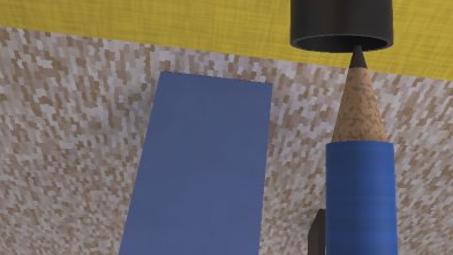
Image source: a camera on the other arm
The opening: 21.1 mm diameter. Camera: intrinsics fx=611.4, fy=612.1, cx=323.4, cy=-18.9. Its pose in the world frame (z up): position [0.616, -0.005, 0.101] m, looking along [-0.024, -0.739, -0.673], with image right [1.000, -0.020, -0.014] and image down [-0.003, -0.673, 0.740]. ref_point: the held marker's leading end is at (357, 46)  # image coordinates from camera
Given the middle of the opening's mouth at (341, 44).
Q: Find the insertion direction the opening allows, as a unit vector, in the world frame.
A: [0.00, 0.44, -0.90]
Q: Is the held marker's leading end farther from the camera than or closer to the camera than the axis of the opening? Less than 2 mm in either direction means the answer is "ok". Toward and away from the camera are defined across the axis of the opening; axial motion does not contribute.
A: closer
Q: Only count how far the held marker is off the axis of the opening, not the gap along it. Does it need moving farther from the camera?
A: Yes.
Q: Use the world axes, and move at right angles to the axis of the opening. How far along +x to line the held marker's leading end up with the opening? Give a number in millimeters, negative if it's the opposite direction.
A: -3.4
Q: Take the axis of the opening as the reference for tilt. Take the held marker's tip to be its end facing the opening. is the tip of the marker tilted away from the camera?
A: yes
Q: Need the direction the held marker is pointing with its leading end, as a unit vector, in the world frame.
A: [-0.01, 0.36, -0.93]
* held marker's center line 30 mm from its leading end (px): (360, 193)
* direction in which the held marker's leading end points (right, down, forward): [0.00, -0.93, 0.37]
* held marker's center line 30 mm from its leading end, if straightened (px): (359, 193)
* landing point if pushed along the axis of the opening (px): (357, 37)
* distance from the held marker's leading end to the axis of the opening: 9.2 mm
